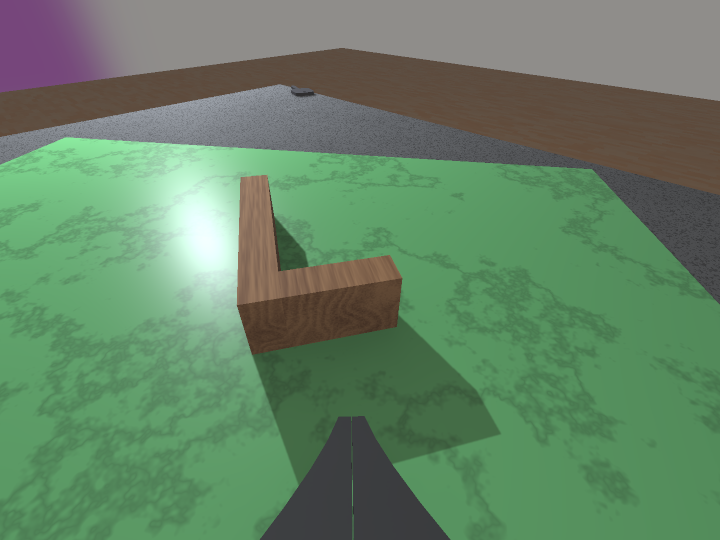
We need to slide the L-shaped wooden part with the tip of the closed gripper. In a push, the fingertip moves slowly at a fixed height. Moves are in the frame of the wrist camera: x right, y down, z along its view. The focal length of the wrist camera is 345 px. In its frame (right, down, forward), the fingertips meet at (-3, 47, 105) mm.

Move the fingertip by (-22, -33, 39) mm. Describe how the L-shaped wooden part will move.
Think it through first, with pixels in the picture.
The push goes from (351, 425) to (301, 305).
In the picture, it goes mostly up.
The center of mass is at (281, 261). Projected to the push's height, it's at (283, 267).
The push's line passes through the center of mass.
Pushing up, through the center of mass, slides it with almost no turn.
Answer: It slides along with almost no turn.
